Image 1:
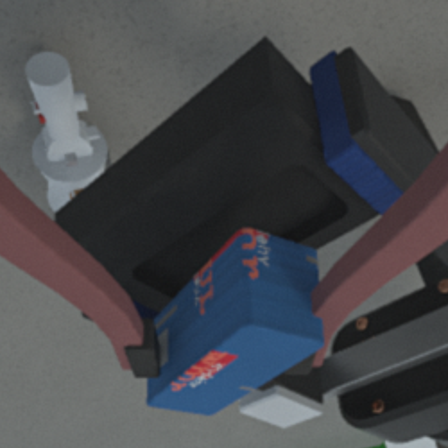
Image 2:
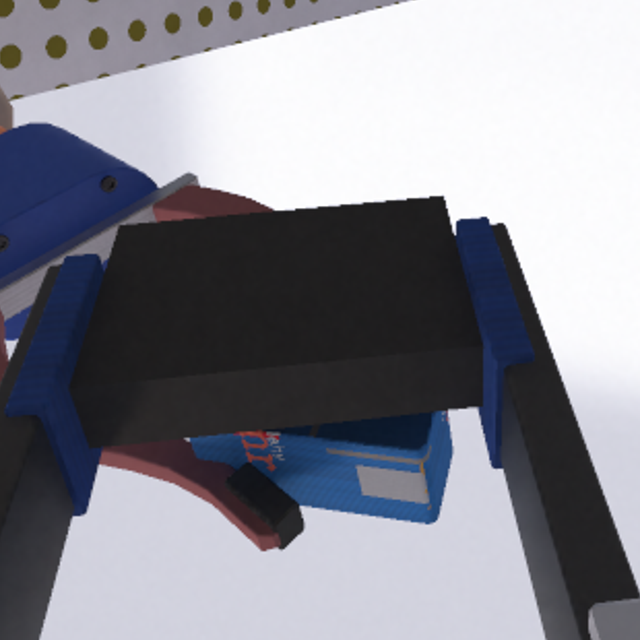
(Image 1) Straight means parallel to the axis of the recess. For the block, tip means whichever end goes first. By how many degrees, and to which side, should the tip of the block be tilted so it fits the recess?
3° to the left
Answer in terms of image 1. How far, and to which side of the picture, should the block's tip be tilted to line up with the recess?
3° to the left
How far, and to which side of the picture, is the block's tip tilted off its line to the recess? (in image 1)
3° to the right
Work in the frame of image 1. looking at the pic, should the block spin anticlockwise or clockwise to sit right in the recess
clockwise
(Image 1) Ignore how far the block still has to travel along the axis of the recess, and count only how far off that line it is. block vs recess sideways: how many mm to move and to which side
3.5 mm, right
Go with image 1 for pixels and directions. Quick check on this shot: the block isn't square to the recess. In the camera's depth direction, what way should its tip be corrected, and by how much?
Away from the camera, 4°
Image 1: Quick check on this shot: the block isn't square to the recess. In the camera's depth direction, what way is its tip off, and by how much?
Toward the camera, 4°
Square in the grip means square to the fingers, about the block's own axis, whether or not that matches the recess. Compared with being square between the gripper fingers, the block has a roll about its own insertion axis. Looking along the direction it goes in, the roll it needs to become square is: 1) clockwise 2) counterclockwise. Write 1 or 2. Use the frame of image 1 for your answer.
2
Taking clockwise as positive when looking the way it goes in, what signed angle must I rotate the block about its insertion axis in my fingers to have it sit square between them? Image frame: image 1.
-29°
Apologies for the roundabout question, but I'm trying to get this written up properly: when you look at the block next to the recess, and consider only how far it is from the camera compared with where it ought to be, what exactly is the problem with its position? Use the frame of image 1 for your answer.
It's too far from the camera
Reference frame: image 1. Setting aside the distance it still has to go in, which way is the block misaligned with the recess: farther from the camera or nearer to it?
Farther
